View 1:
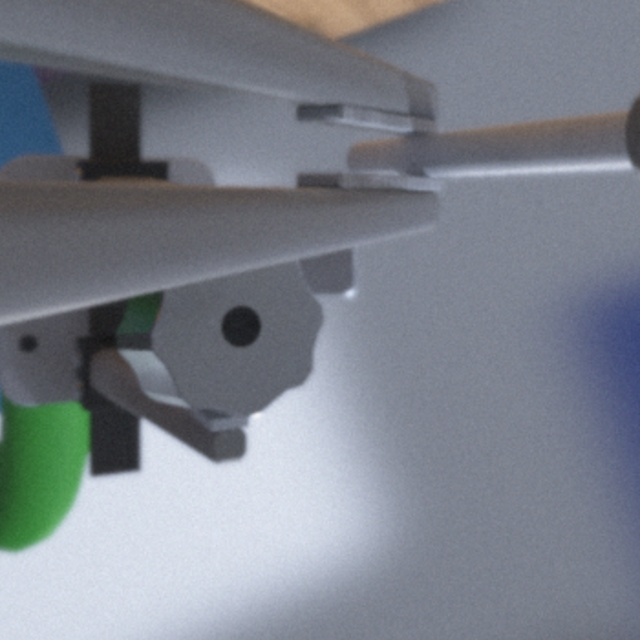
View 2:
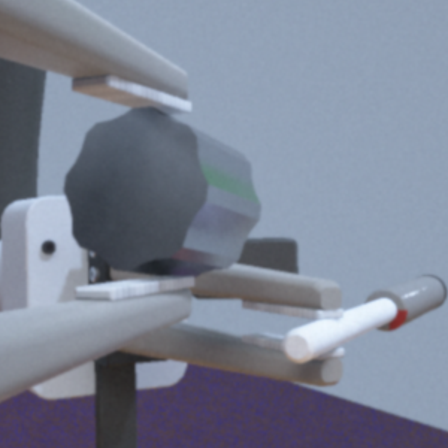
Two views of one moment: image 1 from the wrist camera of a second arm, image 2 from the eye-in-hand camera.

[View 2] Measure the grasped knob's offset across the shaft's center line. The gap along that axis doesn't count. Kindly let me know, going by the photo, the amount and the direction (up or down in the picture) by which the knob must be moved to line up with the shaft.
Down, 29.0 mm
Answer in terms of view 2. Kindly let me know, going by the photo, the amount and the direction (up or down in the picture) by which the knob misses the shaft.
Up, 29.0 mm
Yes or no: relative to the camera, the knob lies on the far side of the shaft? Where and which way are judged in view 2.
Yes
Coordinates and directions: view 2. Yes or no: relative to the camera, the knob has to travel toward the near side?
Yes
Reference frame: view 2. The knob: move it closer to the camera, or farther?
Closer
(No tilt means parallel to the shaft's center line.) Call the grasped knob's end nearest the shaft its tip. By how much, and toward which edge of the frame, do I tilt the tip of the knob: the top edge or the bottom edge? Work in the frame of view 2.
7° toward the top edge
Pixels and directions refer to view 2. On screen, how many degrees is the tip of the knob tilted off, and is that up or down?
7°, down
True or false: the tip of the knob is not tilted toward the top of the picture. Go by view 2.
True
